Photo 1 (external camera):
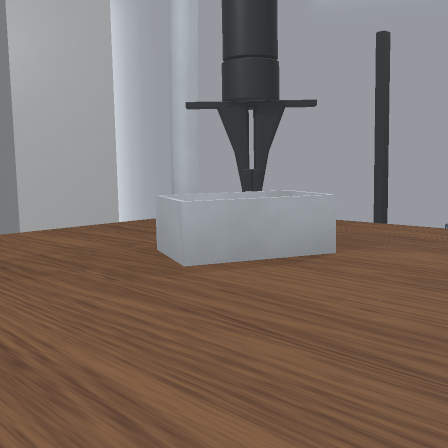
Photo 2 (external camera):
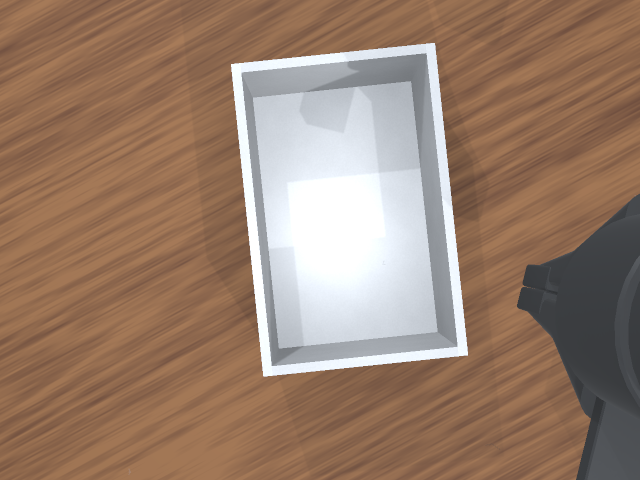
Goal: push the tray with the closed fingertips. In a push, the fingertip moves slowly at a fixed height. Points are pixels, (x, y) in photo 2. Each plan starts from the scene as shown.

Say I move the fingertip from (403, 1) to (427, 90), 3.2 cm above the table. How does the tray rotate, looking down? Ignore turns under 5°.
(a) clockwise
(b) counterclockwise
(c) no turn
a

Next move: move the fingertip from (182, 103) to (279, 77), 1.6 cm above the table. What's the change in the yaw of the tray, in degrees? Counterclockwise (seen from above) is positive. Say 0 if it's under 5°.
-14

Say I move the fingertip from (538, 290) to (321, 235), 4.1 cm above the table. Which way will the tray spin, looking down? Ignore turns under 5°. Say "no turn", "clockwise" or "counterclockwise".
clockwise
